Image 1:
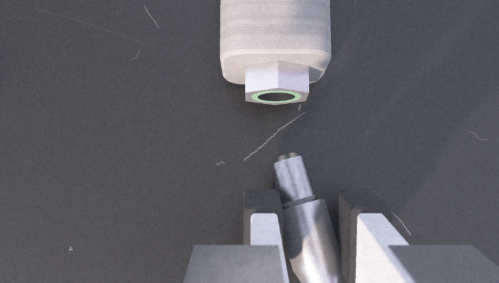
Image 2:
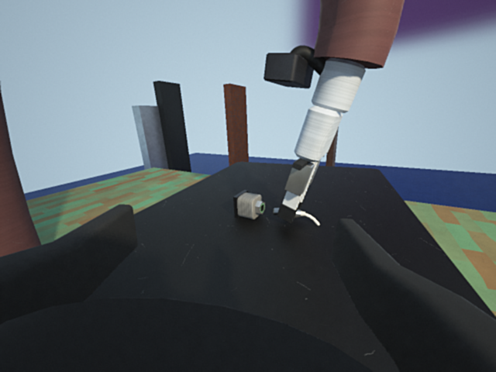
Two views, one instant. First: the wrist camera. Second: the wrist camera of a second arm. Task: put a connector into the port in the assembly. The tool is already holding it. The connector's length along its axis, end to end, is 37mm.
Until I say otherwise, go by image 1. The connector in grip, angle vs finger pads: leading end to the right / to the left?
left
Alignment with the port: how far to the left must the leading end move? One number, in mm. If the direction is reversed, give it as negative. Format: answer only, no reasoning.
2.4
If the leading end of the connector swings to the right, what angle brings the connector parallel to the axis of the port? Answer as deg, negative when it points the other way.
16
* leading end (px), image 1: (285, 155)
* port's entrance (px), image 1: (276, 96)
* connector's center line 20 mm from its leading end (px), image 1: (306, 226)
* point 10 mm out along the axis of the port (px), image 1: (276, 132)
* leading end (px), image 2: (273, 211)
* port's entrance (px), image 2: (262, 207)
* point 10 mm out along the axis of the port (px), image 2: (268, 209)
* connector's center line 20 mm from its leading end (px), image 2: (287, 212)
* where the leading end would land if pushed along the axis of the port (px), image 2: (263, 209)
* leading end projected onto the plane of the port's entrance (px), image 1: (285, 99)
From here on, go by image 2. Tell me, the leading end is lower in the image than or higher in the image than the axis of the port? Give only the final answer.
lower
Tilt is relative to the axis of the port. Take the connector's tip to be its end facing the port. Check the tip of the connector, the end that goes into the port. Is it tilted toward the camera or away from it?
Toward the camera
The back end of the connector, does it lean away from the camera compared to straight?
Yes
